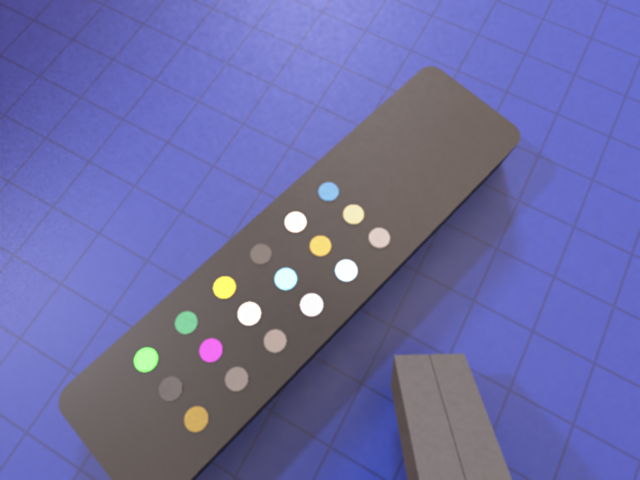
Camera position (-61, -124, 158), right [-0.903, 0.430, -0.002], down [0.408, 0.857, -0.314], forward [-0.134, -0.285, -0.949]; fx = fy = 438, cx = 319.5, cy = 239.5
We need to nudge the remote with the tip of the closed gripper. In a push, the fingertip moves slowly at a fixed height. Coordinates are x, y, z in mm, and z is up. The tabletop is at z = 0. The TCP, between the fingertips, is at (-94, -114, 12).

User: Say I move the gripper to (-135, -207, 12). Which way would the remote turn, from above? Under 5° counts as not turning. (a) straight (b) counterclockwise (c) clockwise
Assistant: b

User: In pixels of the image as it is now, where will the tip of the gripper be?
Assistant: (400, 98)

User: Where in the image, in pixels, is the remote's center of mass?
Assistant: (312, 261)

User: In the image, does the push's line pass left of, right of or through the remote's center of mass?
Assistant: Right of it

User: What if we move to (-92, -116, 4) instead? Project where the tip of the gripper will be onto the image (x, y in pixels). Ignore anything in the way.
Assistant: (414, 367)

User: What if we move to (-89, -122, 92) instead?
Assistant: (493, 319)
